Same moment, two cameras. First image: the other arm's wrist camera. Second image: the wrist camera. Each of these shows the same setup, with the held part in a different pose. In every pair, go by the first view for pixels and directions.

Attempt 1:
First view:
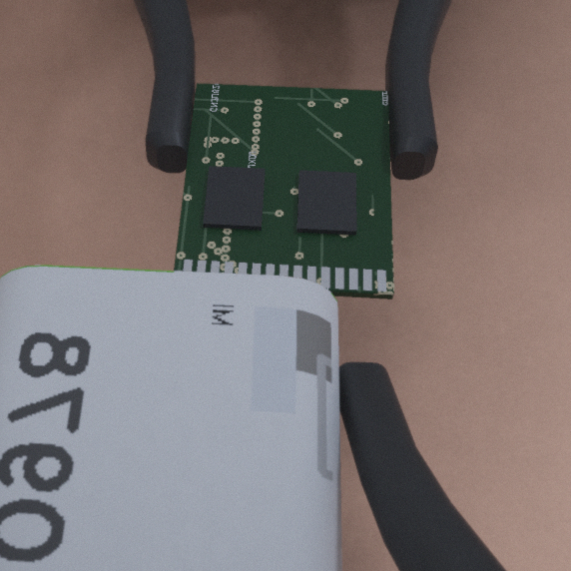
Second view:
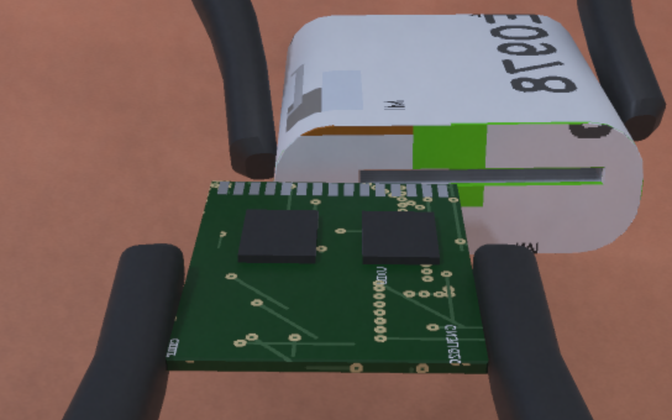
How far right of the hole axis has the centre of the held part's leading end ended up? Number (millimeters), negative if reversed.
19.4
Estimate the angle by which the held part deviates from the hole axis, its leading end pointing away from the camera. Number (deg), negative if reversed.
0
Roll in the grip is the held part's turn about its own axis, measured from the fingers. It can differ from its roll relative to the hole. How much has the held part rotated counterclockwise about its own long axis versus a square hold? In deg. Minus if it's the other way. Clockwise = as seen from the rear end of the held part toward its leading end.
0

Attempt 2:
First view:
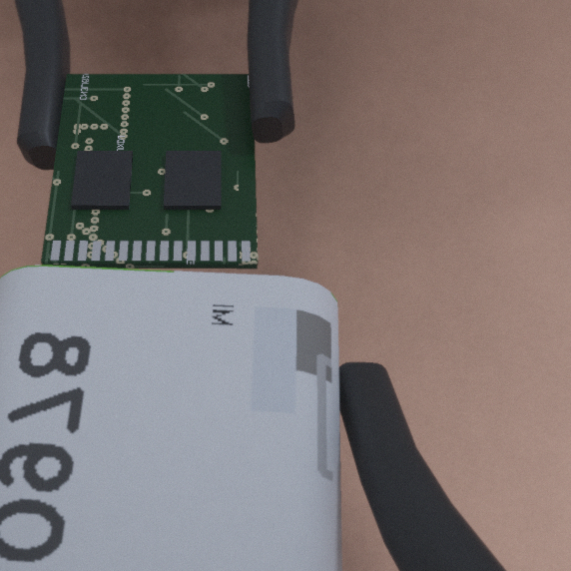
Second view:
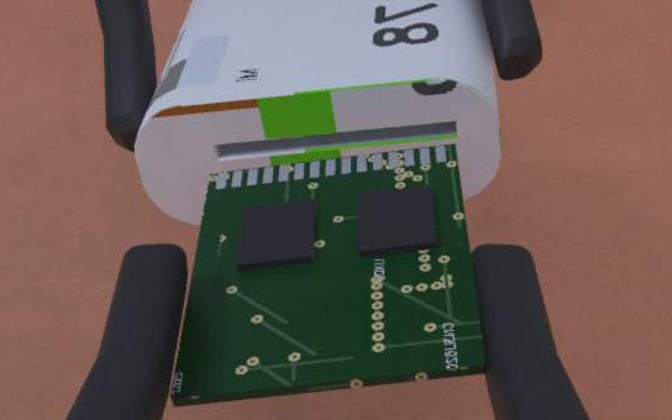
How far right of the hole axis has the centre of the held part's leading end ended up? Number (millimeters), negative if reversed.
0.0
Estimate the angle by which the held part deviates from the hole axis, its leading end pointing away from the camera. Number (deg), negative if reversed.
-2
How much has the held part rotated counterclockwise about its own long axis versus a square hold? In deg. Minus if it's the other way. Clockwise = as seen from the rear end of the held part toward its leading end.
9

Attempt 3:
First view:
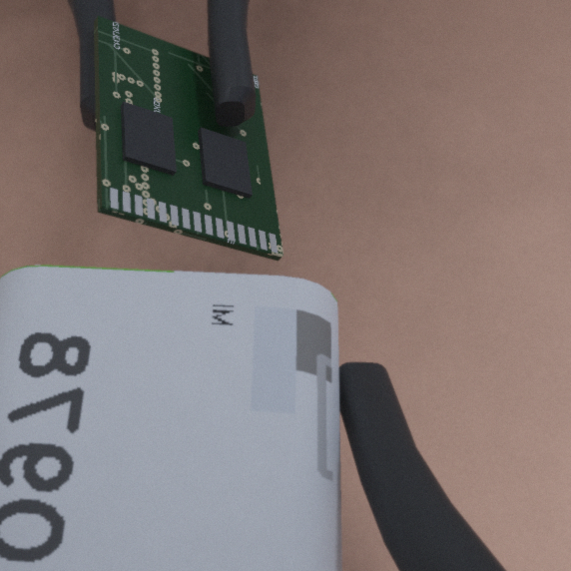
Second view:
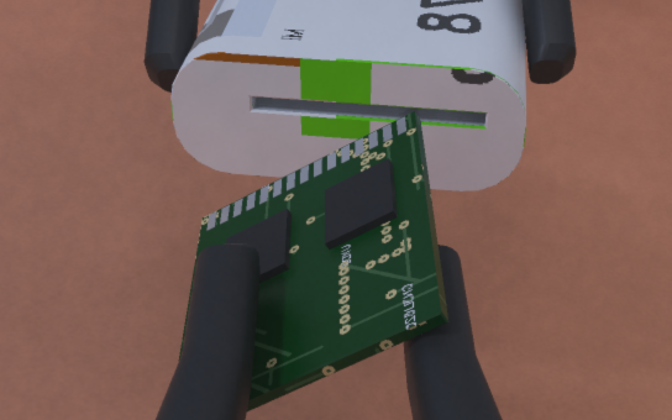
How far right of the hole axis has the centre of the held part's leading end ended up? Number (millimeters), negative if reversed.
6.3
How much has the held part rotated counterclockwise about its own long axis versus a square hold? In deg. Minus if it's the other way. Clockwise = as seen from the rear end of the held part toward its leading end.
31

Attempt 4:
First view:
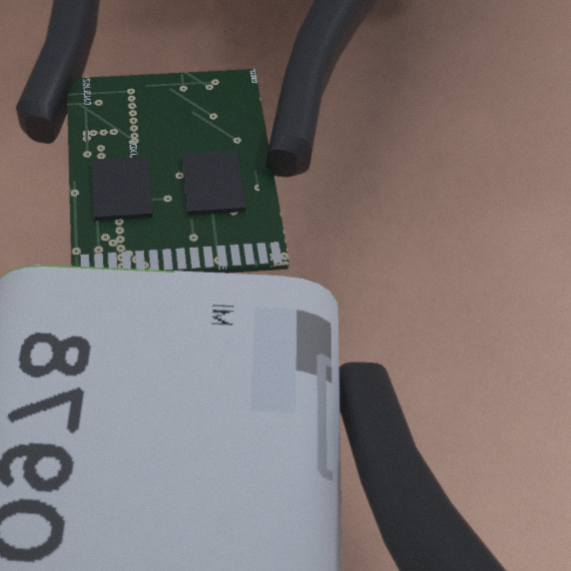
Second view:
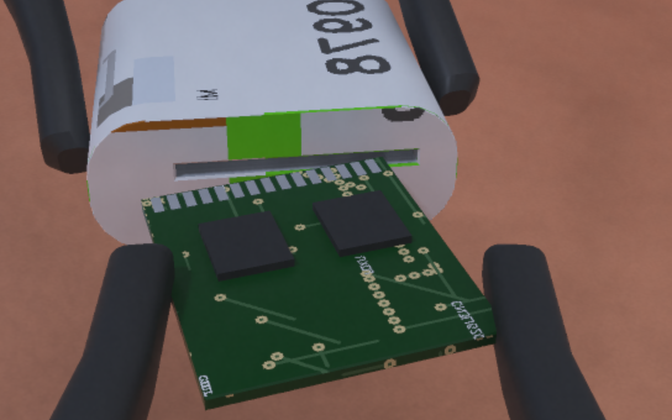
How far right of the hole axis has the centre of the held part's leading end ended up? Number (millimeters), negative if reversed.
4.8
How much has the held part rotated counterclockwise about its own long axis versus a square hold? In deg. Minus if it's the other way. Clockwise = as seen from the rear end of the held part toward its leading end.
2

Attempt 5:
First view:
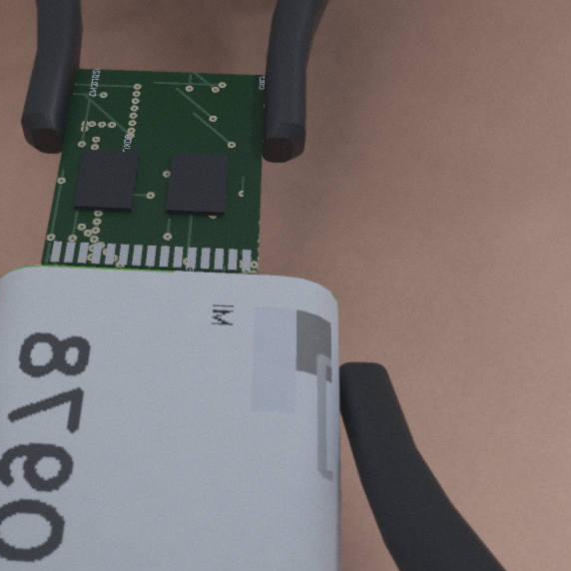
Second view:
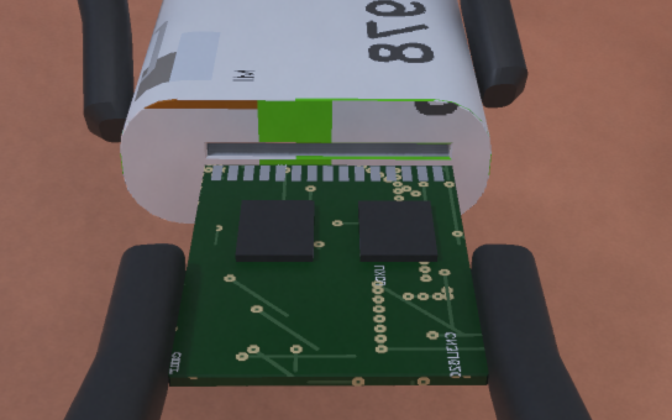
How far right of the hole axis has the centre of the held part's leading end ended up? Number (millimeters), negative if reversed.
0.0
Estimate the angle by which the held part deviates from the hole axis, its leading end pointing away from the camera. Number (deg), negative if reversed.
0
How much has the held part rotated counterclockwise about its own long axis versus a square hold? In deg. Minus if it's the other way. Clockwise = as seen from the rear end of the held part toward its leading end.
0

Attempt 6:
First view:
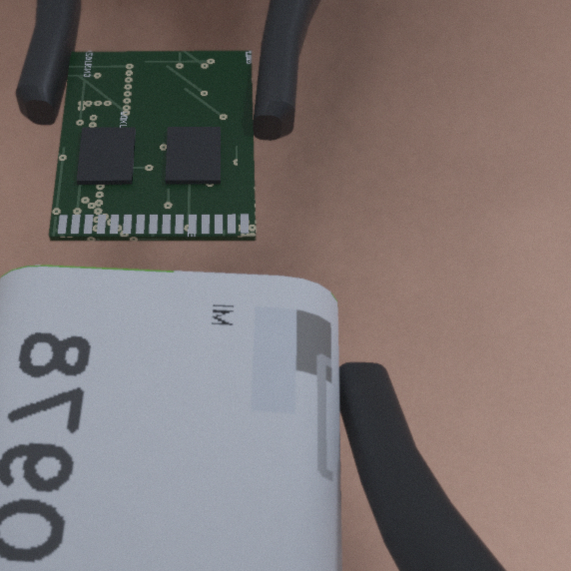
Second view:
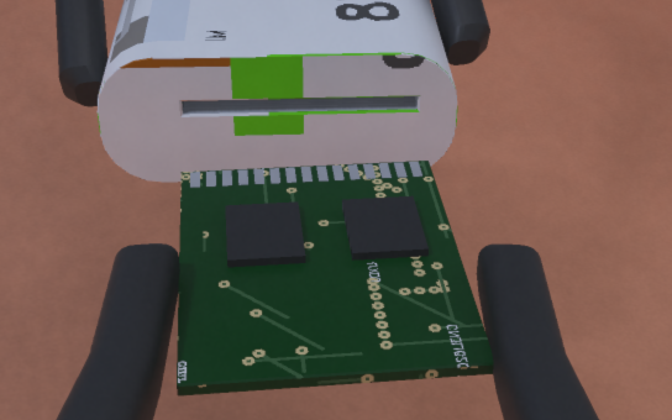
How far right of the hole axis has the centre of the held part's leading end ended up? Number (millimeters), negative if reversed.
0.0
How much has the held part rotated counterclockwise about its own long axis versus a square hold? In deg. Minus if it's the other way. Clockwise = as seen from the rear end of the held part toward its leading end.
0
